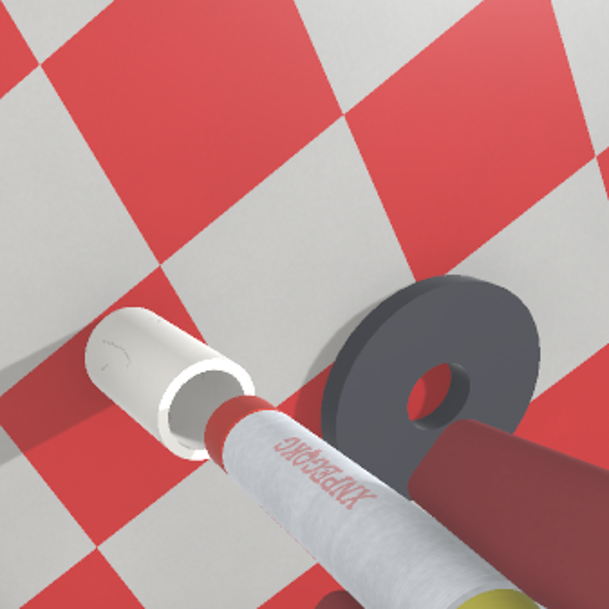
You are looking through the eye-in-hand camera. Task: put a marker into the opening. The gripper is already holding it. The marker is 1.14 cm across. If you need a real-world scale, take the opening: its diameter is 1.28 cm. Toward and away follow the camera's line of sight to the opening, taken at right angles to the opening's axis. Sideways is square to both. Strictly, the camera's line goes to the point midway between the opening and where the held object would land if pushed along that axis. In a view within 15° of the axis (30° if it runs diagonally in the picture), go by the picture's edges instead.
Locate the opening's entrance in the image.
(206,410)
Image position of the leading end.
(239,431)
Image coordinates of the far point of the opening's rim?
(234,430)
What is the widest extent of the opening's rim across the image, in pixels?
87 px
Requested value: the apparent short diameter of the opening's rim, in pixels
69 px
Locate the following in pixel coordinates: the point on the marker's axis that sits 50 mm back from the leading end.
(405,568)
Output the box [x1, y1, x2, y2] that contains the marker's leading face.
[208, 400, 270, 461]
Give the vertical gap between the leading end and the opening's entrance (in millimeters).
6.4 mm
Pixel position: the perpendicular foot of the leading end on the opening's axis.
(226,425)
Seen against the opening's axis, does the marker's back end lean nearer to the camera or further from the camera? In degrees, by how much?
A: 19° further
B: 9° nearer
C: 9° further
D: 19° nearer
B
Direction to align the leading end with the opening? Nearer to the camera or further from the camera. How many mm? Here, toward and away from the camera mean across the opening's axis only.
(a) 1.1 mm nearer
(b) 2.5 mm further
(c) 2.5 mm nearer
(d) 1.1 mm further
c
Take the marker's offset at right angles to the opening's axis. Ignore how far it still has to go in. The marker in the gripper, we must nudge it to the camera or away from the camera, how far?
To the camera, 2.5 mm.
